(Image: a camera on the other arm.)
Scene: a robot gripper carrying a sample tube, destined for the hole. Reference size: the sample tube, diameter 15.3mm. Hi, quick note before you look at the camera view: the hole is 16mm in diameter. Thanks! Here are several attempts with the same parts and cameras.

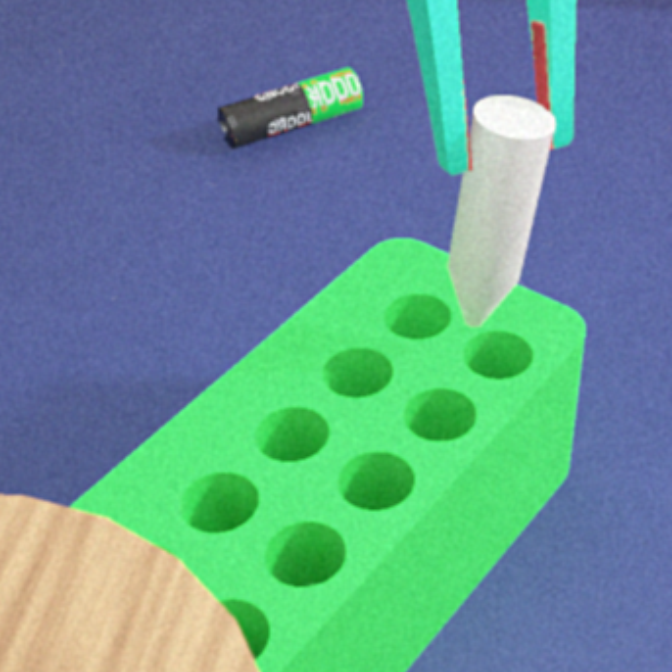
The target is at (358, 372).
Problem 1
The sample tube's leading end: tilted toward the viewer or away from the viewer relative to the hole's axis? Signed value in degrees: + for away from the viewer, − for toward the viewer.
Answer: -3

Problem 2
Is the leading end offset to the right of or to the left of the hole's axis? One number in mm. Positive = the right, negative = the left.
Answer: 25.9

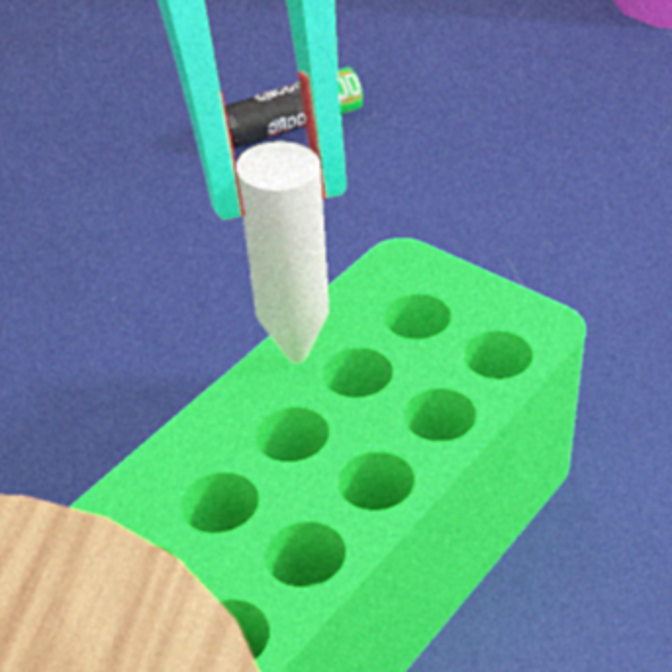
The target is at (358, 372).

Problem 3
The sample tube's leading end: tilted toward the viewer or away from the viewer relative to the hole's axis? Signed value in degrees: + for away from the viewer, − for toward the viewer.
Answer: 0

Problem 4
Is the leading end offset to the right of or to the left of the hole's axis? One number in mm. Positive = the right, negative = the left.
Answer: -12.9

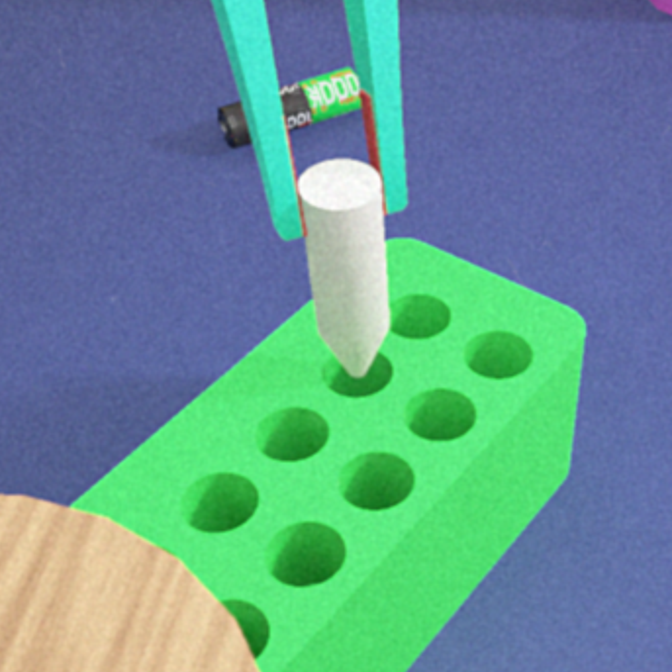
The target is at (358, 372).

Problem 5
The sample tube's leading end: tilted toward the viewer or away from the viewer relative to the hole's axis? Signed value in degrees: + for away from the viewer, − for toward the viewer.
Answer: 0

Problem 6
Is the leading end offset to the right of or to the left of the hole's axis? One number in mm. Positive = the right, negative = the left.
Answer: -0.1

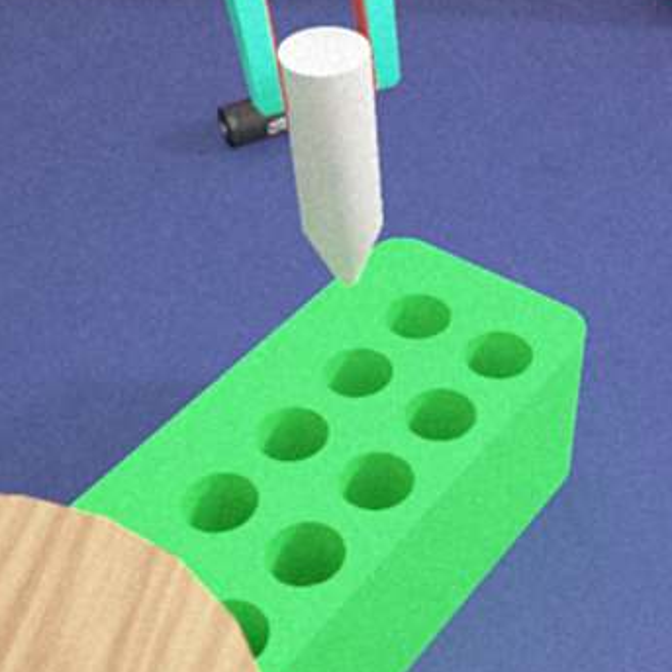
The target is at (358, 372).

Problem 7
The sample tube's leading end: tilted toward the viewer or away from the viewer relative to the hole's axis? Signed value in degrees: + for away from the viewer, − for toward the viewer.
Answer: 0

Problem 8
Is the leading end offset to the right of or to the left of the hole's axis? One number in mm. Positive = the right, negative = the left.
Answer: 0.0

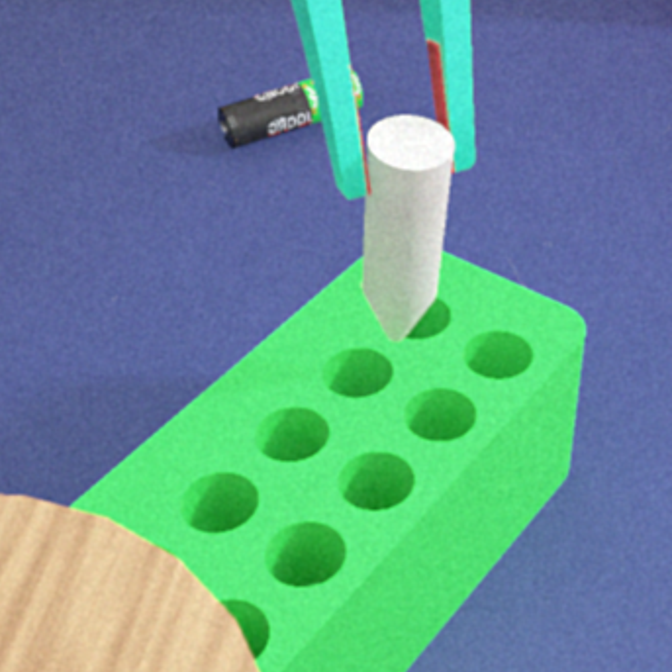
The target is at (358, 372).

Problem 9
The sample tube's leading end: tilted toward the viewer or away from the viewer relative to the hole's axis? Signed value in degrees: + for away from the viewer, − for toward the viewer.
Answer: 3

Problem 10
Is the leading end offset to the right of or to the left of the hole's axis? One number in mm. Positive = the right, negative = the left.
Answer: 8.8

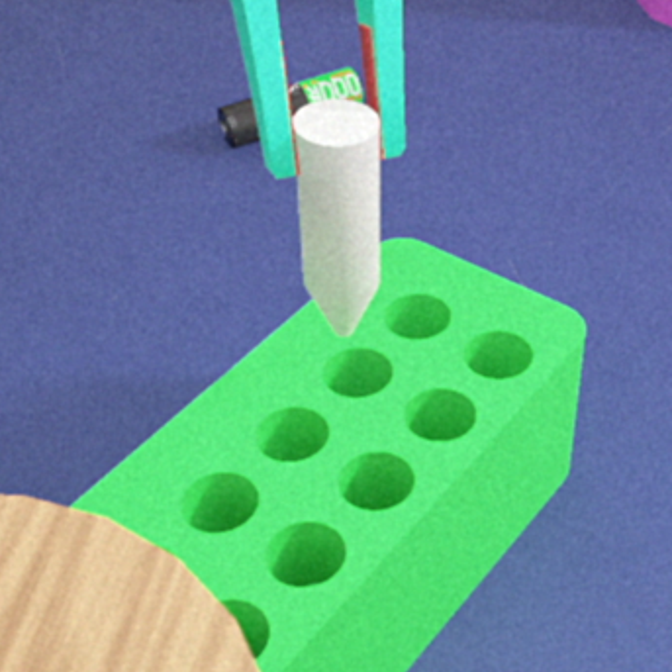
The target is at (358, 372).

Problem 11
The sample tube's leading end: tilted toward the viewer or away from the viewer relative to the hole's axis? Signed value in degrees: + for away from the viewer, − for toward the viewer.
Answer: -1

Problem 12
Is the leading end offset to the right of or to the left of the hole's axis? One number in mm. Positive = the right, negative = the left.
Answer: -2.2

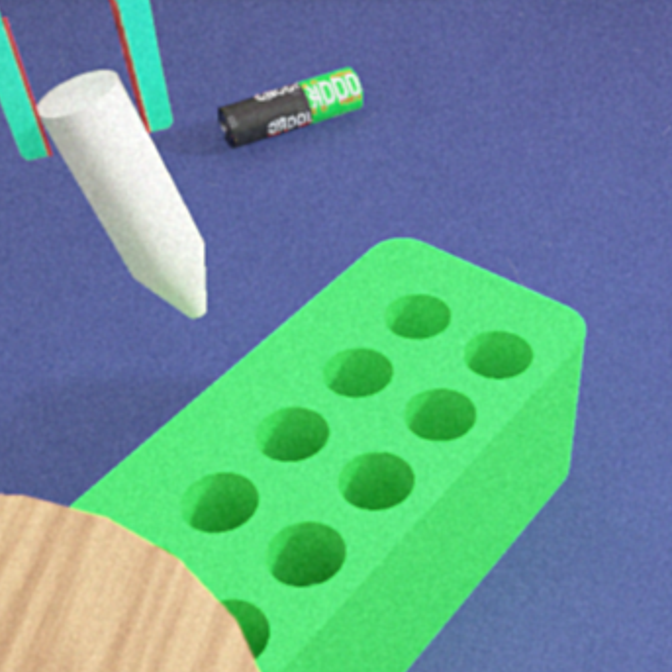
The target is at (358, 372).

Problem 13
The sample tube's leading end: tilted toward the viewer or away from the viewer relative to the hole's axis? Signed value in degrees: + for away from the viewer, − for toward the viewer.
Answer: -8

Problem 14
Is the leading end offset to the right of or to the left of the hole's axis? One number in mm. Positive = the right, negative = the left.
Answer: -31.3

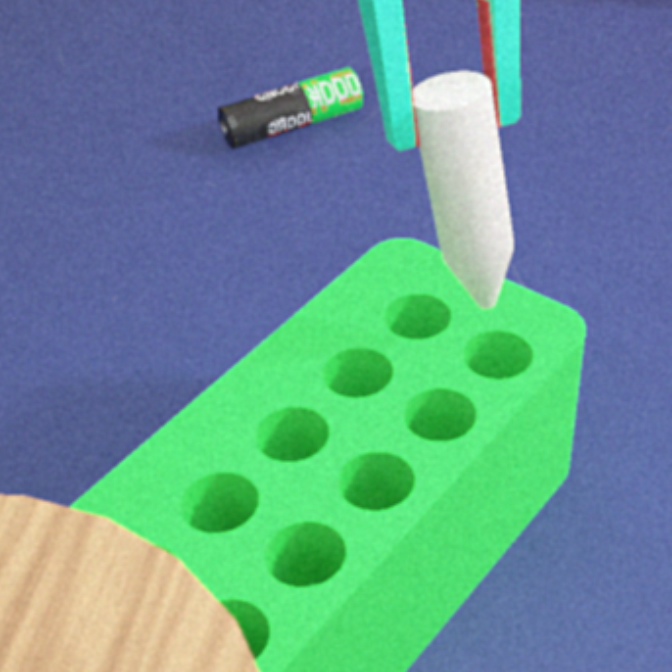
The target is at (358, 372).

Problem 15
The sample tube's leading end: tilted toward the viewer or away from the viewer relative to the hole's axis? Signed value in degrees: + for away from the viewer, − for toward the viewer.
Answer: -7

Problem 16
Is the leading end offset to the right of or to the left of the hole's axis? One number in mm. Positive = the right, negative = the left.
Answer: 29.1
